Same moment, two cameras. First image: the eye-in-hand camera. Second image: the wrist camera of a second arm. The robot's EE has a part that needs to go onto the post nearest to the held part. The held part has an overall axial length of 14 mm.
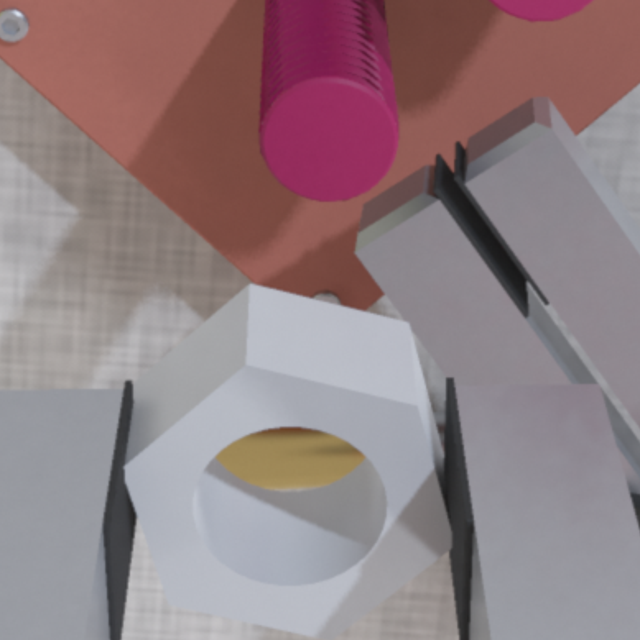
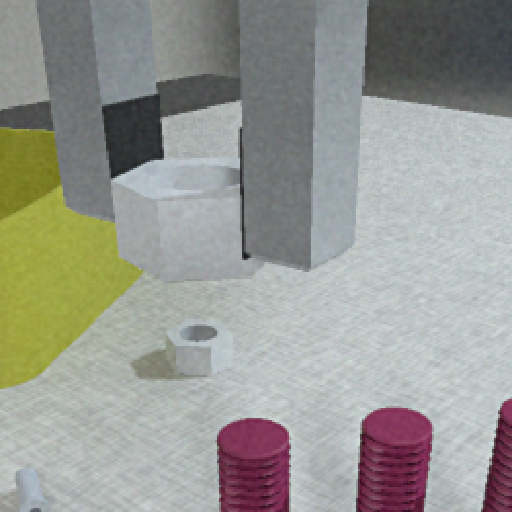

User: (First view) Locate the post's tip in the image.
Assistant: [329, 142]

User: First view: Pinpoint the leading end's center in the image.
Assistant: [290, 417]

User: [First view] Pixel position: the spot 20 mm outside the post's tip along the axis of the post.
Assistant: [332, 227]

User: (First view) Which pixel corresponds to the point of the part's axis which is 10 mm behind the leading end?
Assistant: [290, 482]

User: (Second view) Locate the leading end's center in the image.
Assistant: [202, 253]

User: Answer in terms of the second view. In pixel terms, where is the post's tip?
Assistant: [253, 435]

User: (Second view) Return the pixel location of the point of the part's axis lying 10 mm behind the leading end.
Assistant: [199, 197]

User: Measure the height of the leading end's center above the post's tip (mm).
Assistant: 41.7 mm

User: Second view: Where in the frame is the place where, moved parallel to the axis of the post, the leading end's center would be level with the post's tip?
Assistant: [213, 446]

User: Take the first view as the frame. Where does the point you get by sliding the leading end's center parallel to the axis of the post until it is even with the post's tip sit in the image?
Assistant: [292, 207]

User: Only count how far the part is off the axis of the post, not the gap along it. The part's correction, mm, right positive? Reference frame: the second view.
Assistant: 8.4 mm

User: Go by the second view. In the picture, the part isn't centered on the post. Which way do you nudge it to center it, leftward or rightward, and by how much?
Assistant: Rightward, 8.4 mm

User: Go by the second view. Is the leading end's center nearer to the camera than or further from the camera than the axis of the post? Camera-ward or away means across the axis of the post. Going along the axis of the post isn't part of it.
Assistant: nearer
